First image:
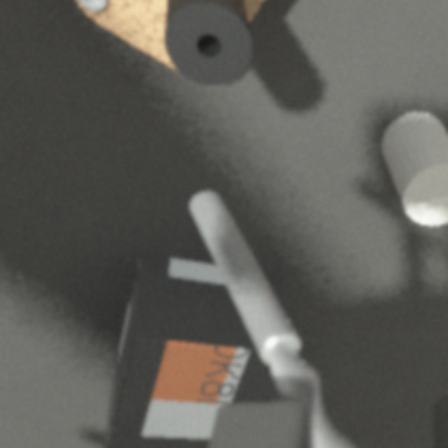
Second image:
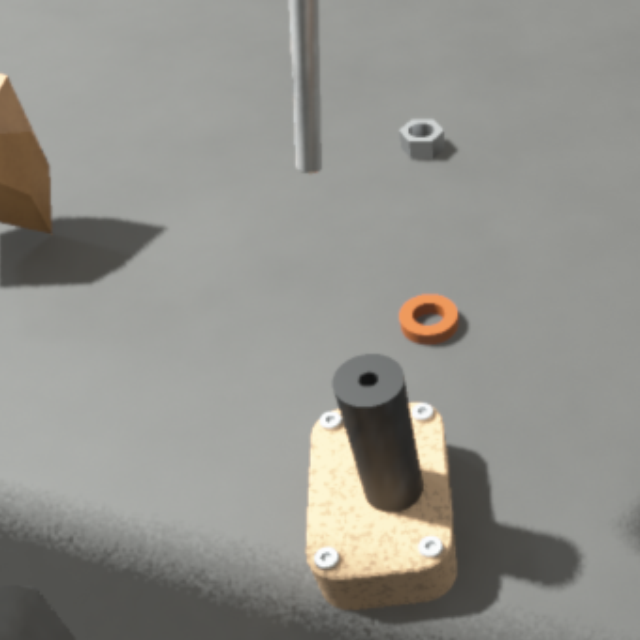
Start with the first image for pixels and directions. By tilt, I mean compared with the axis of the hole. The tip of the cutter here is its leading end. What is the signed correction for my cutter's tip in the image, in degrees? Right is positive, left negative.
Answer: 14°
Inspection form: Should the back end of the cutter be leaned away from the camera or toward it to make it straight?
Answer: The back end should be leaned 3° away from the camera.
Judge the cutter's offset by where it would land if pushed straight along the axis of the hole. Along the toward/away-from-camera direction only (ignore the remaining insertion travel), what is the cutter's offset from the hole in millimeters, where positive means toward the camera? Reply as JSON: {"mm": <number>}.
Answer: {"mm": 0.6}
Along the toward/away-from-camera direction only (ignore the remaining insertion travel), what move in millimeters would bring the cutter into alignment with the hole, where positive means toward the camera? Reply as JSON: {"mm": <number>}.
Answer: {"mm": -0.6}
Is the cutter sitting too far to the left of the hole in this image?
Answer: Yes
